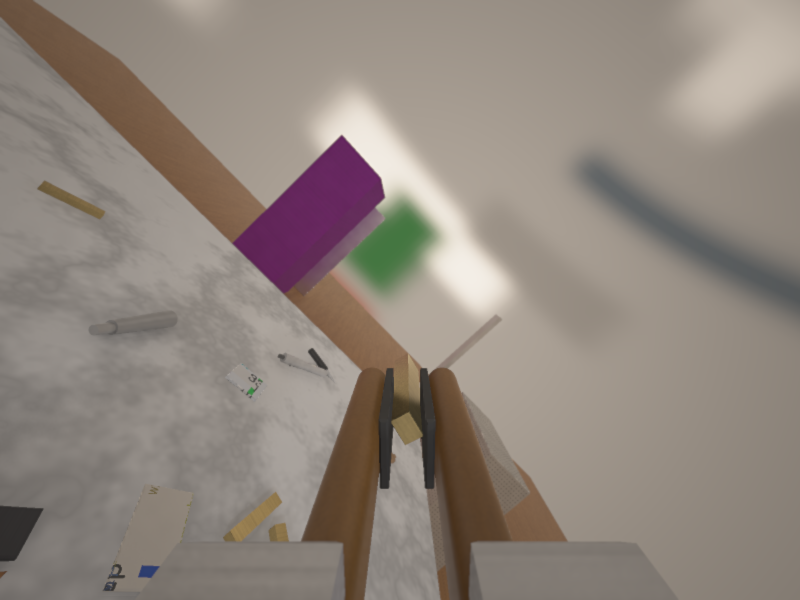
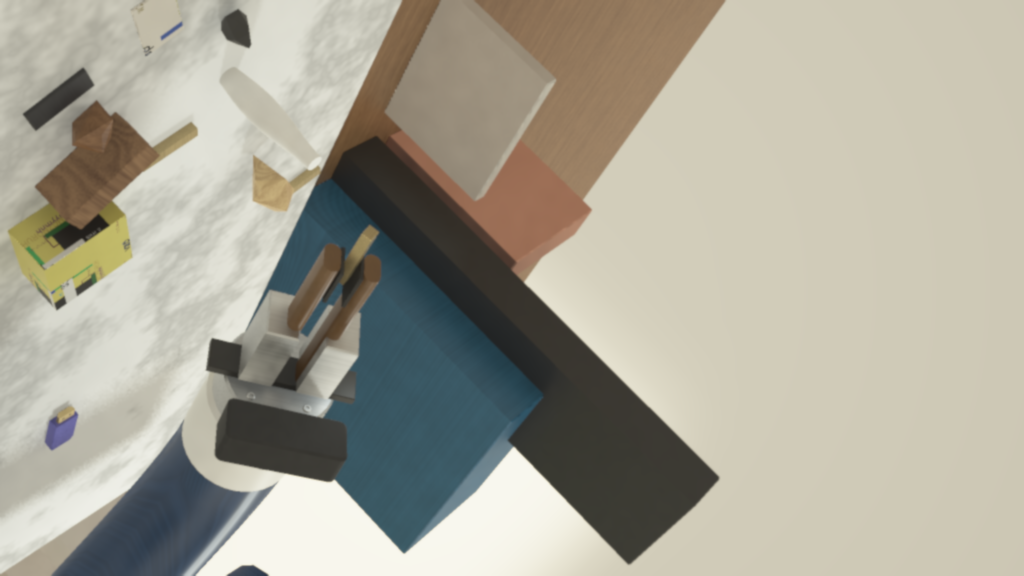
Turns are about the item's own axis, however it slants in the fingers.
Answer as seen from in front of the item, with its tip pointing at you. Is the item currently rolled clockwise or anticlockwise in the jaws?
Clockwise
